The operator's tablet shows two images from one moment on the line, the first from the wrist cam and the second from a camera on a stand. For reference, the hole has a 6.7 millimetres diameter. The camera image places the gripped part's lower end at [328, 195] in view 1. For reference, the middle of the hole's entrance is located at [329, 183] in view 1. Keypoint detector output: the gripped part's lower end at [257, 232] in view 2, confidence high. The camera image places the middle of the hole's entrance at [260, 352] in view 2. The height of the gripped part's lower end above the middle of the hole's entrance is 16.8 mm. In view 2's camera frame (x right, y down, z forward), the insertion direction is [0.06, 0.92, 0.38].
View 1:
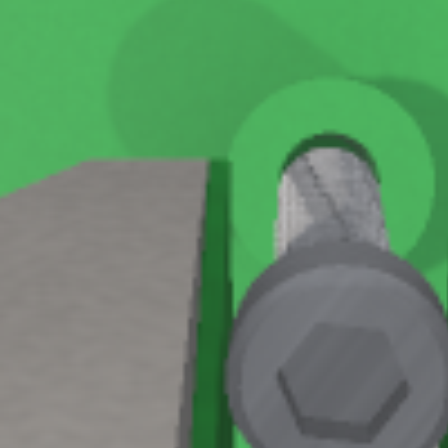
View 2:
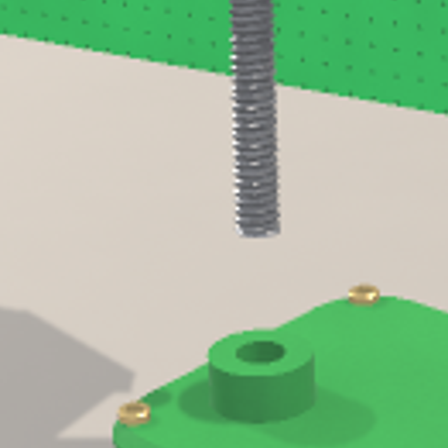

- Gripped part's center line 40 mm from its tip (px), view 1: [341, 366]
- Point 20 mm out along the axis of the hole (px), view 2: [253, 210]
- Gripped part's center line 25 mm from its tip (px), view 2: [252, 40]
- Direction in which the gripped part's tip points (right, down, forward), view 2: [0.03, 0.97, 0.23]
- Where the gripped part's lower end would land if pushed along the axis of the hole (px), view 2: [264, 350]
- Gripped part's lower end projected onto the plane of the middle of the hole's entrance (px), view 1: [323, 190]
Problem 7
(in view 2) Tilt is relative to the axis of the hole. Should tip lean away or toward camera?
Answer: away
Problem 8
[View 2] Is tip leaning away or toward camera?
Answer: toward
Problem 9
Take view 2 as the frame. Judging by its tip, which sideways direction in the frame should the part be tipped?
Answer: Right
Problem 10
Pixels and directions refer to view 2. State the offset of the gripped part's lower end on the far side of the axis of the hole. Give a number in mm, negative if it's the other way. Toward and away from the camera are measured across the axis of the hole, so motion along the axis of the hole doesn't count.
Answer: 0
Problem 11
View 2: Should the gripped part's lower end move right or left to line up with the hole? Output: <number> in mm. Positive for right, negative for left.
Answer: 0
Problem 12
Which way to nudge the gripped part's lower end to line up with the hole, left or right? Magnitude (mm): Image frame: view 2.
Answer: 0 mm
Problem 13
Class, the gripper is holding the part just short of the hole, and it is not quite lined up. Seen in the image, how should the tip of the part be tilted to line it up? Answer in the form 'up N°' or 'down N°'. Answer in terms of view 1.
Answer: down 8.9°
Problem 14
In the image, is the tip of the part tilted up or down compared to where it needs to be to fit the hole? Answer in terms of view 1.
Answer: up
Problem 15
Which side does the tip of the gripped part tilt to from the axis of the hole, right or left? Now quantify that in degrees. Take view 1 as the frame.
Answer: Right, 0.3°
